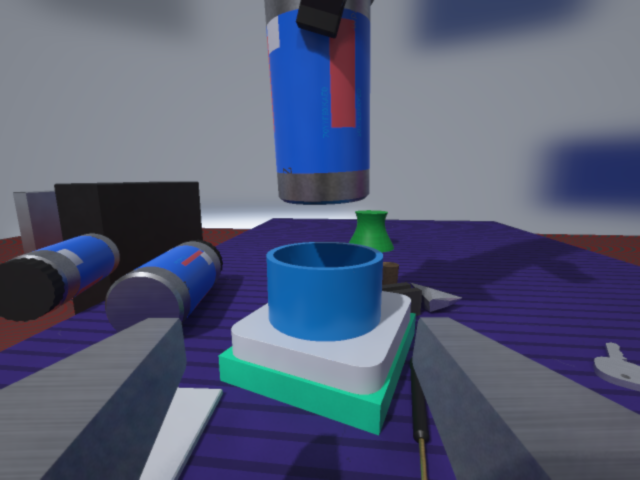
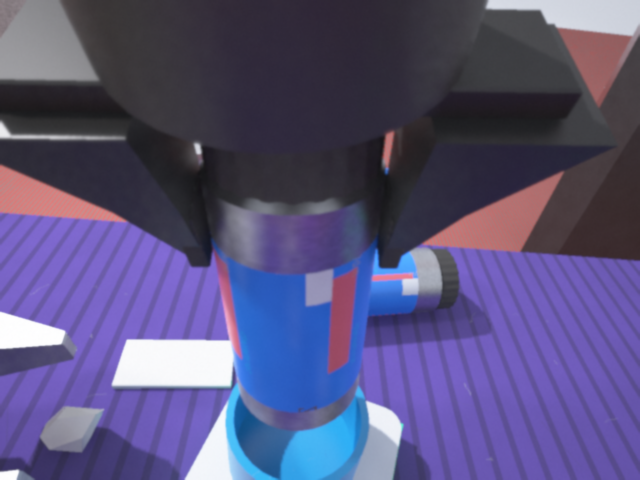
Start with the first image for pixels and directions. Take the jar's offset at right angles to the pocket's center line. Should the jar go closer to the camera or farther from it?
Farther

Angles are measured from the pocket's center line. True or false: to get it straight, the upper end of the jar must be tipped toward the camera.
False

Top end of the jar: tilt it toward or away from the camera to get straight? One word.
away

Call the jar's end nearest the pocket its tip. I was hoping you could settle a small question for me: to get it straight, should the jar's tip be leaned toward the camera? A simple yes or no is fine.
Yes

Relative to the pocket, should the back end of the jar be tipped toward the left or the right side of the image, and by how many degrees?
Toward the right side, 2 degrees

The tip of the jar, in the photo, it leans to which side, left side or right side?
right

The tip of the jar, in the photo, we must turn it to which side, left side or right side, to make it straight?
left
